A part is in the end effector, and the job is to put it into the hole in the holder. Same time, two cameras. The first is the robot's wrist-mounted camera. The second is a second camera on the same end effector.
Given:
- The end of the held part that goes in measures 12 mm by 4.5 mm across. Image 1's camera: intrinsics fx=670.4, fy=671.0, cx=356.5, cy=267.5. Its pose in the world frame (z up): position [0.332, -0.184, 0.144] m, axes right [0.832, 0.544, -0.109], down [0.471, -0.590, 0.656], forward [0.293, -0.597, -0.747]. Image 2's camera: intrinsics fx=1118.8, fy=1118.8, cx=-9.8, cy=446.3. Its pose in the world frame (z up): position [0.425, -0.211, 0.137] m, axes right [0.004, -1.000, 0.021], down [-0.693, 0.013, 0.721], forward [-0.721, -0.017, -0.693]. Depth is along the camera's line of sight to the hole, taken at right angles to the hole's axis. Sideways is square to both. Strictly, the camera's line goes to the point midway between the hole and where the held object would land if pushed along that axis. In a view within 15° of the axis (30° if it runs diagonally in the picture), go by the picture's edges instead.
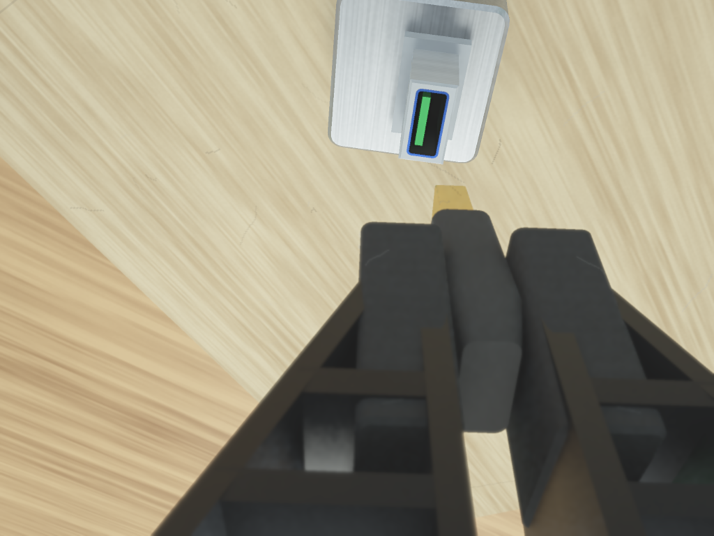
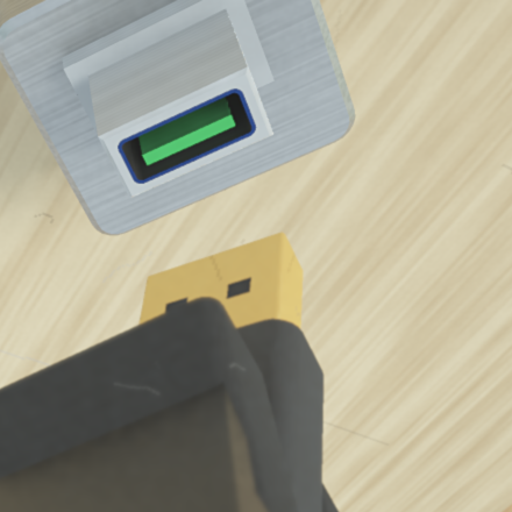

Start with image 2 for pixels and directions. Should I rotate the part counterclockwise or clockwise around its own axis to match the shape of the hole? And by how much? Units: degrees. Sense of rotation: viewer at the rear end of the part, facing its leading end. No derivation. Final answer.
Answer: 4 degrees clockwise

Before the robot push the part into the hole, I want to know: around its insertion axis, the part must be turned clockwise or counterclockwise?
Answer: Clockwise

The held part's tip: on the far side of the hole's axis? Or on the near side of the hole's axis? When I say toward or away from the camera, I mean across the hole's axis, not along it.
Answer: Near side

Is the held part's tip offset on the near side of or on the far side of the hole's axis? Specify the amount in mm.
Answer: 3.8 mm to the near side

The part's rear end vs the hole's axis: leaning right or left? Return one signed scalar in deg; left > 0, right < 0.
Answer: 13

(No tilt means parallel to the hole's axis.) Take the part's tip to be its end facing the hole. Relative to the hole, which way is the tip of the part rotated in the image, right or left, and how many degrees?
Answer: Right, 13 degrees
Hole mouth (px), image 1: x=427, y=124
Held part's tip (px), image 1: x=446, y=222
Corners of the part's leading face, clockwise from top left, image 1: x=434, y=184, x=466, y=185, x=457, y=258, x=427, y=257
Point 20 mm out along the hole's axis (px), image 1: x=423, y=188
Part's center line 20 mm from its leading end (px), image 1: x=463, y=292
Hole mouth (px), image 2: x=186, y=137
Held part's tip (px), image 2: x=223, y=273
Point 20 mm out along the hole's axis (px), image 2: x=218, y=256
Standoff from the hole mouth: 27.1 mm
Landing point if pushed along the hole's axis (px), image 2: x=178, y=105
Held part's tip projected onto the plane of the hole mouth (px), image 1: x=447, y=130

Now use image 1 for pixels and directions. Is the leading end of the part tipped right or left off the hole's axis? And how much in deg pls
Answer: 6 degrees left

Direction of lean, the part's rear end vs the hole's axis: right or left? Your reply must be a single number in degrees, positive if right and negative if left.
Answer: 6
